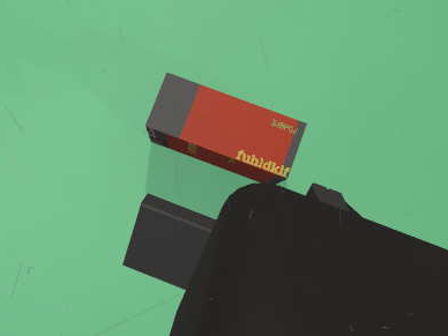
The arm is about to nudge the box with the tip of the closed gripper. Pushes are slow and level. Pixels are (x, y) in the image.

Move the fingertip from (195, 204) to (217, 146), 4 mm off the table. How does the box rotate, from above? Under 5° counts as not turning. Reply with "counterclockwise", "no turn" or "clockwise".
no turn
